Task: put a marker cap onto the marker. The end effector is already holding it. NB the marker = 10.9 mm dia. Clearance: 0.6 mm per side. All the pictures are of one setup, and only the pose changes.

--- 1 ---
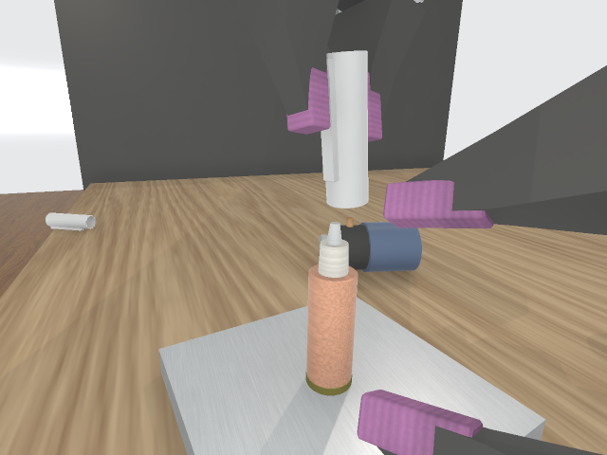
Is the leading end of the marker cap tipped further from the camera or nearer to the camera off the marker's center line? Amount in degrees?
6° further

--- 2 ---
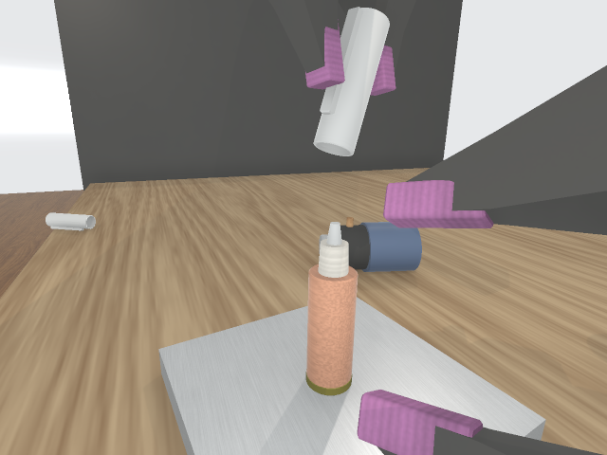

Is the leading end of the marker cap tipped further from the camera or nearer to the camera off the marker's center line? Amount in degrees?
19° nearer

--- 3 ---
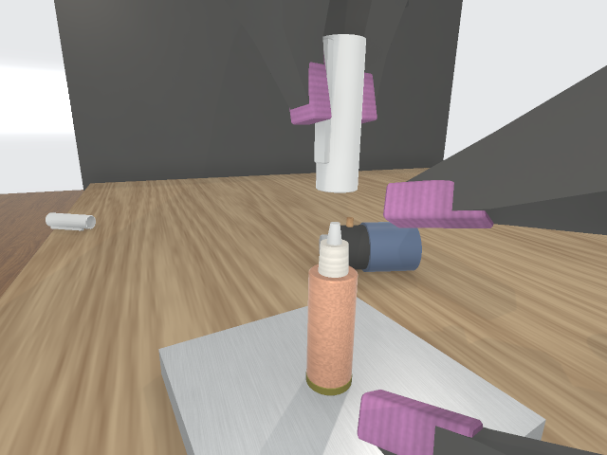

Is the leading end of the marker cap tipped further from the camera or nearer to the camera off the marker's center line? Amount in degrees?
0°

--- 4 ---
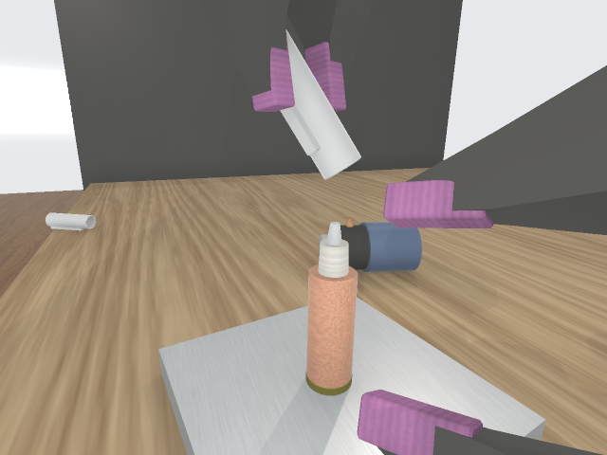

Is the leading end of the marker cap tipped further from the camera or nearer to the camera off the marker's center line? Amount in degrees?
4° nearer
